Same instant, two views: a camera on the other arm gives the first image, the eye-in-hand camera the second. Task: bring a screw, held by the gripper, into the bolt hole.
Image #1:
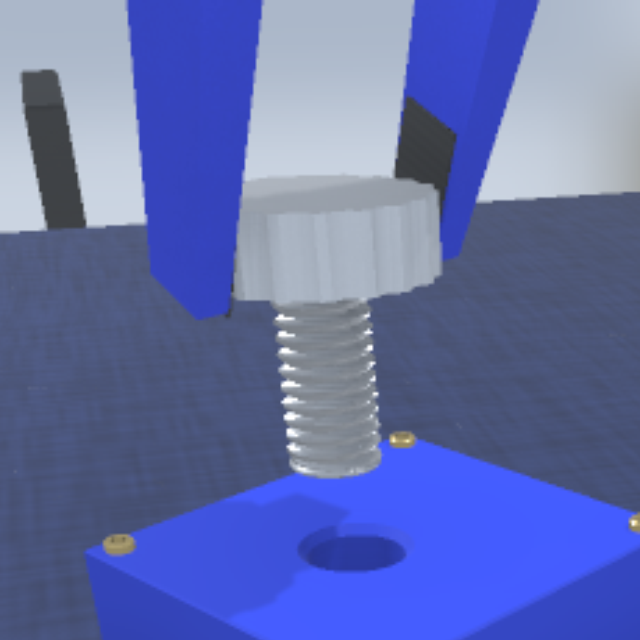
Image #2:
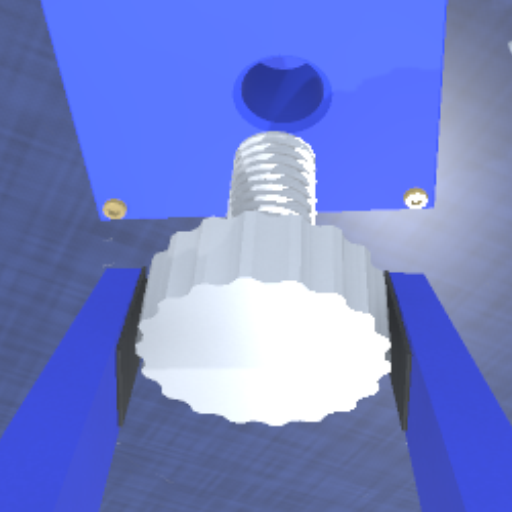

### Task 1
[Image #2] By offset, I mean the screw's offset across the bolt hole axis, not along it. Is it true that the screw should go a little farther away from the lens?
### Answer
No

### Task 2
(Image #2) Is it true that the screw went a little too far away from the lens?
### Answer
Yes

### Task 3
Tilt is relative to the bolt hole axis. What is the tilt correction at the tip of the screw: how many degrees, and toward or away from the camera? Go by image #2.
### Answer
3° away from the camera

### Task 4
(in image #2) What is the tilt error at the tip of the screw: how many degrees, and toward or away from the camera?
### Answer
3° toward the camera

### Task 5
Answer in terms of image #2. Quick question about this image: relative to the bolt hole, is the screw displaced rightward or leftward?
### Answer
It's displaced leftward.

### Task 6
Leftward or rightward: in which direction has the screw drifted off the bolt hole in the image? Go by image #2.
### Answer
Leftward

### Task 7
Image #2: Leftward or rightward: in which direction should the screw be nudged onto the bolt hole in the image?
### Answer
Rightward
